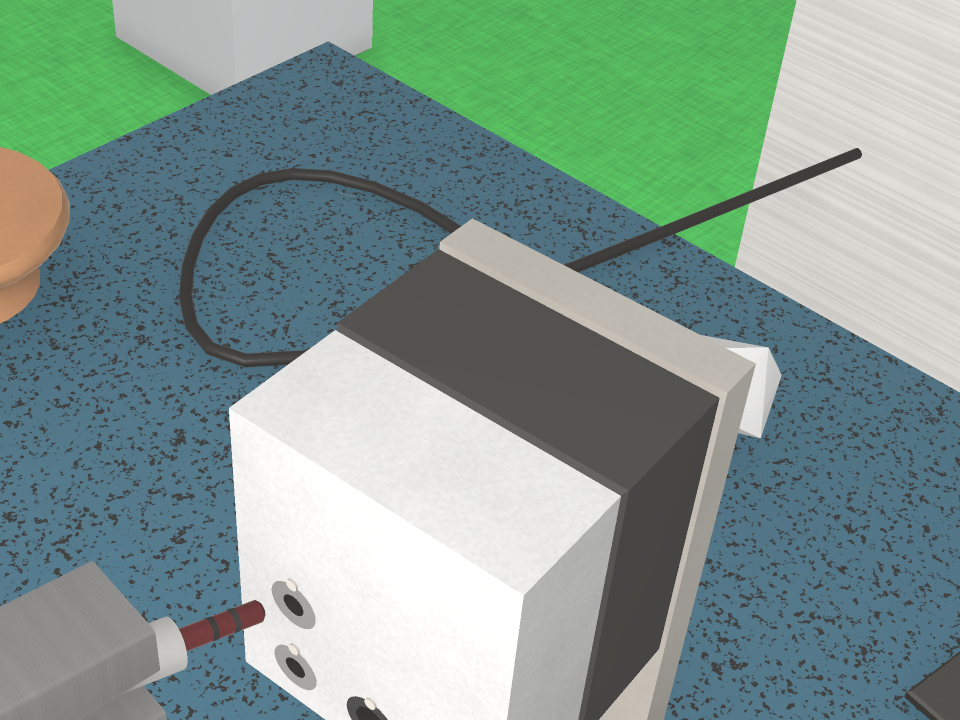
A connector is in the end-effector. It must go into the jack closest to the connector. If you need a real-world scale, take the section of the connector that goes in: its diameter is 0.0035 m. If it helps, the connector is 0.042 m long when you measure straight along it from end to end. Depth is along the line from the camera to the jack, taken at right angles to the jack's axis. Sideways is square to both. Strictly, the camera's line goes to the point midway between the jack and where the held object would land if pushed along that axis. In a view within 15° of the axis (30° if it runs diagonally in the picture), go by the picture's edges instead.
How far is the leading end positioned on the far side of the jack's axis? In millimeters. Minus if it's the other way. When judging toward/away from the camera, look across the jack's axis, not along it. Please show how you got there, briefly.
Leading end at [261, 609], jack at [293, 605]
Gap along the axis ≈ 2.9 mm
Pushed straight in, it lands at [274, 598]
Its miss has a component of 9.7 px further from the camera
Scale that way ≈ 3.08 px/mm
Offset = 9.7 / 3.08 = 3.1 mm
Answer: 3.1

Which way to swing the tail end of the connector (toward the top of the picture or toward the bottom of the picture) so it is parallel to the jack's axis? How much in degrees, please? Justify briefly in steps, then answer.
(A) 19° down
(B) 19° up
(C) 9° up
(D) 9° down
Leading end at [261, 609]
10 mm back along its center line: [199, 633]
If it were straight, that would be at [212, 652]
The difference has a component of 22.5 px toward the top of the picture
At about 6.99 px/mm, that's 22.5 / 6.99 = 3.2 mm
Its tail end leans asin(3.2 / 10) = 19° that way, so its leading end points toward the bottom of the picture
Answer: A

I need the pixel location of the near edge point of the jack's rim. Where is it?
[298, 601]

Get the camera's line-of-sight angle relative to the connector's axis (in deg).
67

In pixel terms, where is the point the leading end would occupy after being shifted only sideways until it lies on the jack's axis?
[280, 617]
